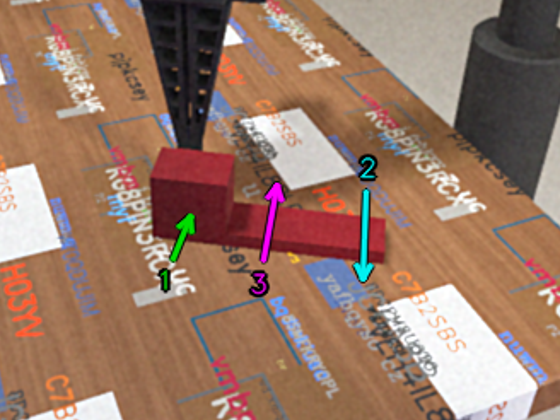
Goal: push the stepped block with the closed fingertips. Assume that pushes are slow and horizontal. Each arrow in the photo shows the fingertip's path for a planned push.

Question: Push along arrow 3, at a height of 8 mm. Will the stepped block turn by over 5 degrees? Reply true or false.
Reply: true
